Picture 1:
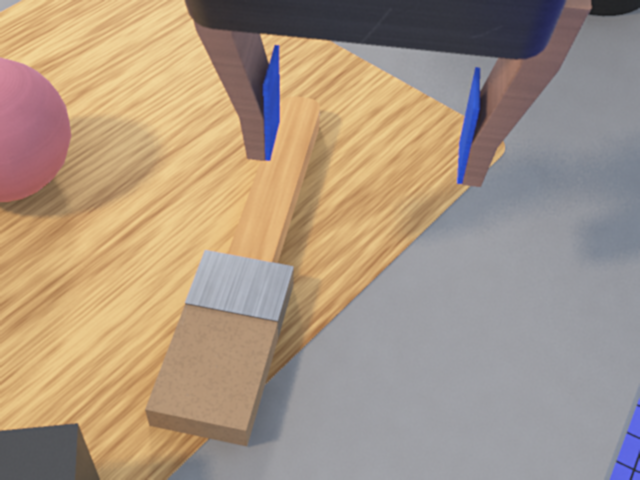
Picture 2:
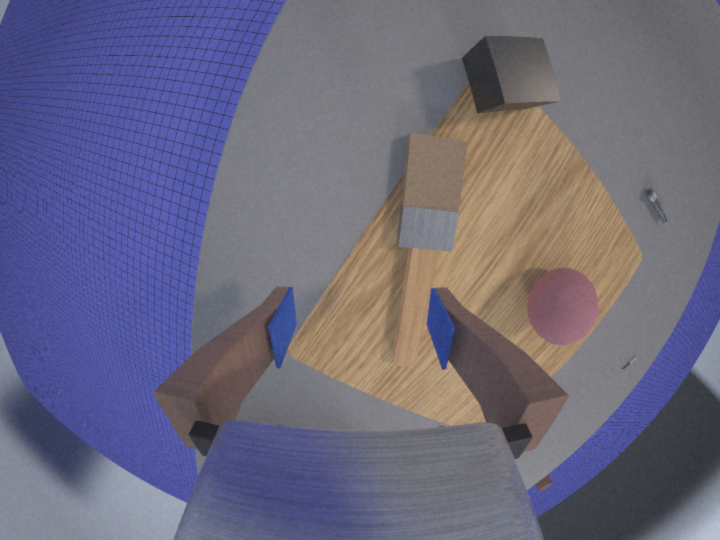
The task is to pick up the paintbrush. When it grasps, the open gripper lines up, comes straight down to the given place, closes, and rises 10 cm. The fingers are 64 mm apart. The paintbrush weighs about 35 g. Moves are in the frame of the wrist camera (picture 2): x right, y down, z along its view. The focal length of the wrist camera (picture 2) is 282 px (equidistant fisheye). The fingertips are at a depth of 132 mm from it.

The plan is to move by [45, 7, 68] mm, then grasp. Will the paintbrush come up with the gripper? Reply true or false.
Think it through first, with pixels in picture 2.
Open fingertips: [379, 303] and [464, 302]
Their height above the table: 5 mm
Way in: clear.
The fingers overlap it by 7 mm from their tips.
Width at the pads: 18 mm
Once gripped, the pads press on it head-on.
Weight: about 35 g
Center of mass: [423, 247], 42 mm horizontally from the middle of where it's gripped
The pads can hold that.
Answer: true

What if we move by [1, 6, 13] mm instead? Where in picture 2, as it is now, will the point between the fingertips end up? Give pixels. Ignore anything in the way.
[364, 315]

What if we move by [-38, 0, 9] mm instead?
[287, 303]

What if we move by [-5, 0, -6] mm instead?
[350, 308]
